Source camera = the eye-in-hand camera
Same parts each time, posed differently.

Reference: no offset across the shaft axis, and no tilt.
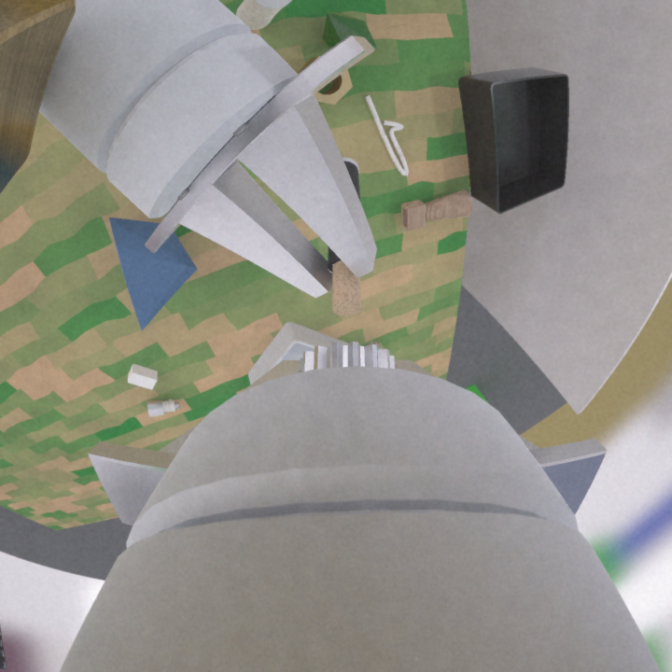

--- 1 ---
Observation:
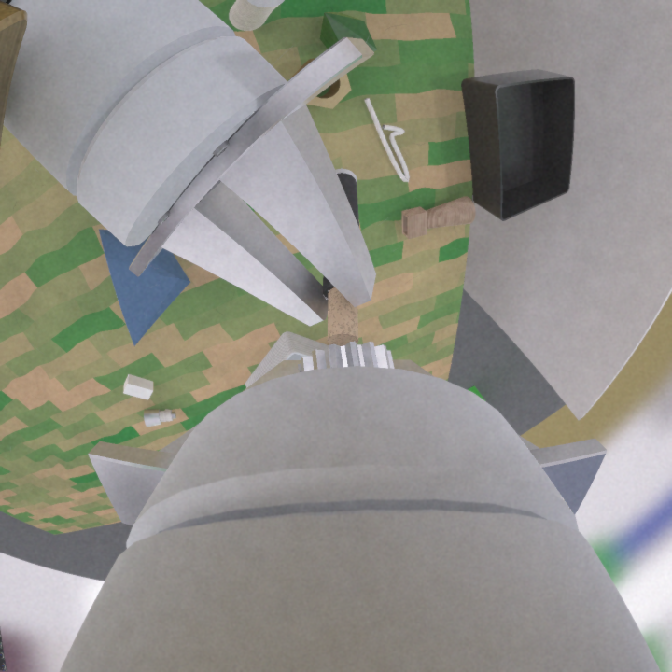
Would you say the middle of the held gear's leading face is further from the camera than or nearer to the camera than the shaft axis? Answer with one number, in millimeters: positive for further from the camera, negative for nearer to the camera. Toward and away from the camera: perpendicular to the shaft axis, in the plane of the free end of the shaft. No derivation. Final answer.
3
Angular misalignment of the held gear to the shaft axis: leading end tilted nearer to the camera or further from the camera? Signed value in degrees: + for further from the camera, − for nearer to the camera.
0
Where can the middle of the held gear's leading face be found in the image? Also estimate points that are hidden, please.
(344, 361)
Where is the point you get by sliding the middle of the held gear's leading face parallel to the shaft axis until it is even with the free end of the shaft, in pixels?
(344, 343)
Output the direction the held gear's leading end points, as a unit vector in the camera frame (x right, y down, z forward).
[-0.13, -0.90, 0.43]
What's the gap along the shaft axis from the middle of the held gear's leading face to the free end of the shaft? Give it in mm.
7 mm

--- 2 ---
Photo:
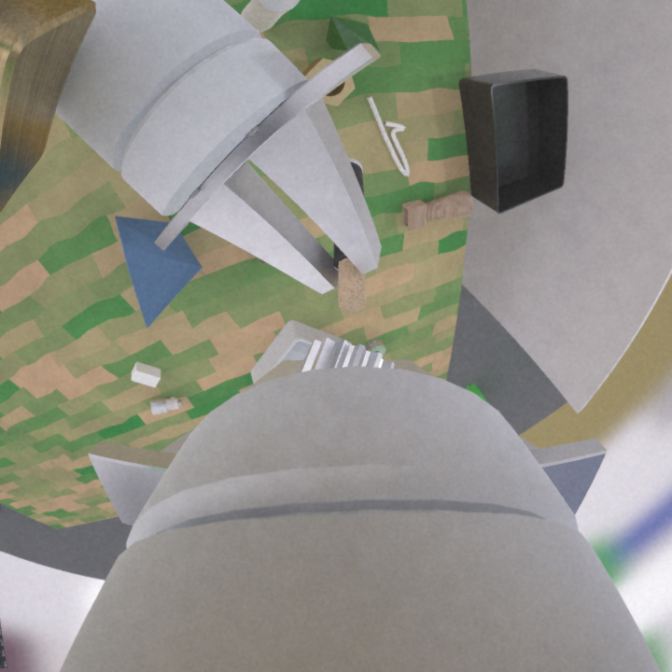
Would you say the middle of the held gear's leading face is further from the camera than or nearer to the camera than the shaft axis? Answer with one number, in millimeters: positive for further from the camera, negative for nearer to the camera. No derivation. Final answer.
-3
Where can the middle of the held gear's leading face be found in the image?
(353, 361)
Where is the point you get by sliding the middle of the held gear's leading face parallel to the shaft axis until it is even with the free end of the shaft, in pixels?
(352, 300)
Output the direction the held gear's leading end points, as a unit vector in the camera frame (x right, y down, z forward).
[0.33, -0.86, 0.40]
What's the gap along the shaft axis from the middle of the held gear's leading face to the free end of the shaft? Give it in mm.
25 mm

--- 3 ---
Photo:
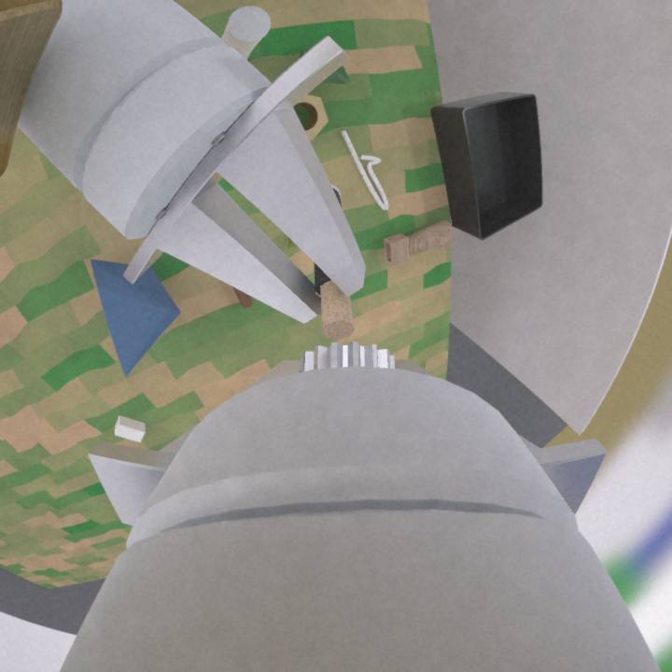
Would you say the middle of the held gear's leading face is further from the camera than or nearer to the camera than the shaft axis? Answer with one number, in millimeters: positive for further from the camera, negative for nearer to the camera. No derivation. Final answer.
6
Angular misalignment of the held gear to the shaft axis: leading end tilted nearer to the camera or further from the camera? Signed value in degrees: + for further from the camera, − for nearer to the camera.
-8
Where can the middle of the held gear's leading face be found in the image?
(347, 361)
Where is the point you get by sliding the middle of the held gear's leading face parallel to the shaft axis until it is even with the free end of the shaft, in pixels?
(345, 339)
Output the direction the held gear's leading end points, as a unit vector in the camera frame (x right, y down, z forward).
[0.00, -0.90, 0.43]
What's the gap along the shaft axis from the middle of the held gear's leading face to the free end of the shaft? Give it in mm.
9 mm

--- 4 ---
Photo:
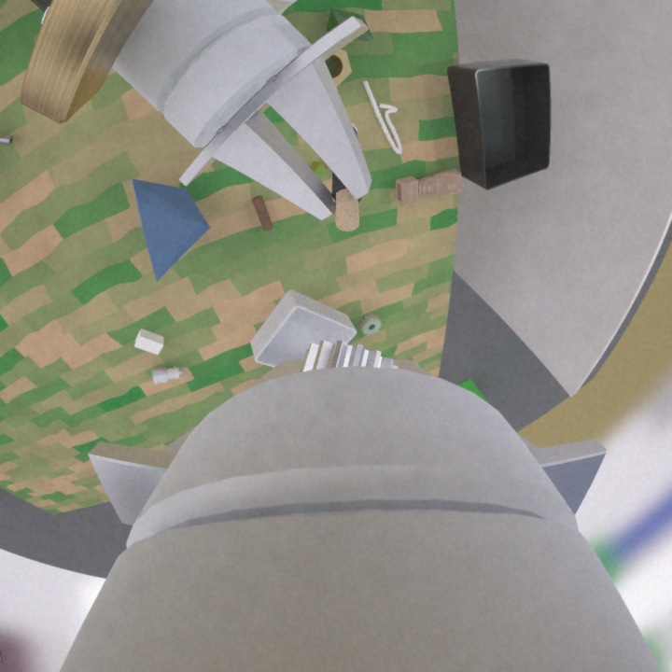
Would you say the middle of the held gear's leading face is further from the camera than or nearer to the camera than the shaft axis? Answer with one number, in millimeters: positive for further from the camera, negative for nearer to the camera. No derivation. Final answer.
-2
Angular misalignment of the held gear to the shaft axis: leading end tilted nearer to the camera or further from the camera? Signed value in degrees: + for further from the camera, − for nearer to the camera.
0
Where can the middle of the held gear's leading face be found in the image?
(351, 361)
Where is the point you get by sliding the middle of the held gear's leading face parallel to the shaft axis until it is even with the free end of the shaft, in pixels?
(348, 219)
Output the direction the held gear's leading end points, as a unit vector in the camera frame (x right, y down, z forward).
[0.24, -0.88, 0.41]
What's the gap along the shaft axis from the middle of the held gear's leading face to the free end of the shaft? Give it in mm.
69 mm
